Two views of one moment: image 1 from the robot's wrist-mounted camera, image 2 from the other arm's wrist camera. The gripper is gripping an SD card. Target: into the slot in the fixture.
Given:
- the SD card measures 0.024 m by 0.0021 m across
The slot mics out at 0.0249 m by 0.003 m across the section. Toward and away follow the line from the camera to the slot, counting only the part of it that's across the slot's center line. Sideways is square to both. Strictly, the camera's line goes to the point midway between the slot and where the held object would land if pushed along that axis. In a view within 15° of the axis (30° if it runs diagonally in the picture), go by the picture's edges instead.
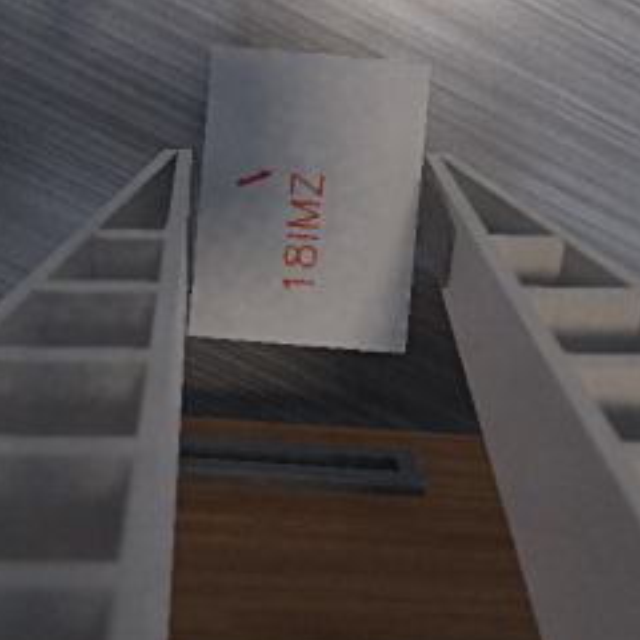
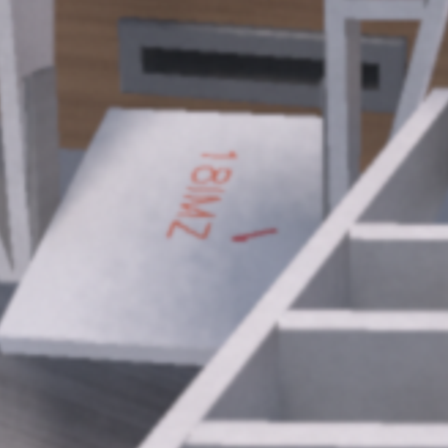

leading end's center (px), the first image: (295, 343)
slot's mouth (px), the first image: (289, 457)
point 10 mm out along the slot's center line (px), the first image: (295, 376)
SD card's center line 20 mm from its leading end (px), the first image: (311, 163)
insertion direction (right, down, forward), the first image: [-0.06, 0.97, 0.25]
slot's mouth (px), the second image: (259, 68)
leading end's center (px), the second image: (232, 121)
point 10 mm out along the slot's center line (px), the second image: (239, 103)
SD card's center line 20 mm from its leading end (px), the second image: (178, 256)
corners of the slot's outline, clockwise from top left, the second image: (140, 45), (380, 63), (379, 91), (141, 73)
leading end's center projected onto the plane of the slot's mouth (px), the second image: (261, 71)
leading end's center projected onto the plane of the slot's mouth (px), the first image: (287, 455)
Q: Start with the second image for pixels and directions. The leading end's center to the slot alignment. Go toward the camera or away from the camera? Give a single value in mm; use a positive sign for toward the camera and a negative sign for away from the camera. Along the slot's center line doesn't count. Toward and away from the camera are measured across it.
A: 0.2
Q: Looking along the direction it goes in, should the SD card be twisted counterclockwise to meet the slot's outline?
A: No.
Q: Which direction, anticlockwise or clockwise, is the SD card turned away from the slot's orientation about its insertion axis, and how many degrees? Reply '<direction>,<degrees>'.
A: anticlockwise,3
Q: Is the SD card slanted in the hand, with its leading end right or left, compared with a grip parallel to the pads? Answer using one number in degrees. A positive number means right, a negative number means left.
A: 4
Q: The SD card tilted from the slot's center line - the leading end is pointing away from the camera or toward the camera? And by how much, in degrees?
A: 13° toward
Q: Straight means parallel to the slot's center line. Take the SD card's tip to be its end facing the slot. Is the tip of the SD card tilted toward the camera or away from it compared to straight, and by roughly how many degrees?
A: Toward the camera, 13°
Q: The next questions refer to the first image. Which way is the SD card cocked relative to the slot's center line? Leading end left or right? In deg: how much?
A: 1° left
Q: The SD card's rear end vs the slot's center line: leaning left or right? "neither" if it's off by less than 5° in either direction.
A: neither
